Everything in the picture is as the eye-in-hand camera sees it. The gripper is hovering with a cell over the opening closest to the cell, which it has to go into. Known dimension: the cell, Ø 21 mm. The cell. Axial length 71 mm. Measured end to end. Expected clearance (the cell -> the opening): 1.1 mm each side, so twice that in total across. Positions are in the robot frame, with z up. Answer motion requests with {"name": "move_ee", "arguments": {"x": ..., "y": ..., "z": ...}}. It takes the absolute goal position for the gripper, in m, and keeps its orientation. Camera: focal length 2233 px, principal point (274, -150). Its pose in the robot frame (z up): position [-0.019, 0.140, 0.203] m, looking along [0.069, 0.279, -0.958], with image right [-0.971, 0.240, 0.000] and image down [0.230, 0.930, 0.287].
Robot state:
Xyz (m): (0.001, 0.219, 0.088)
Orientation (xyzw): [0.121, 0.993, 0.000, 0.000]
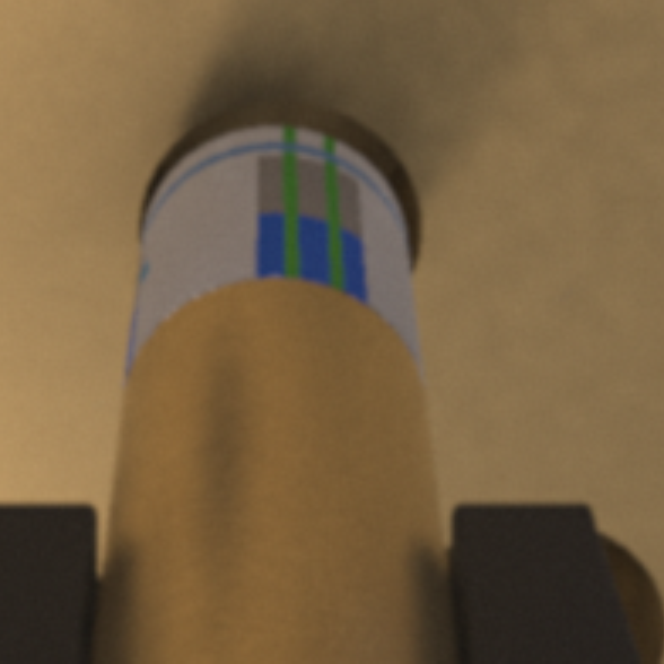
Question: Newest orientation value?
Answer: [0.121, 0.993, 0.000, 0.000]
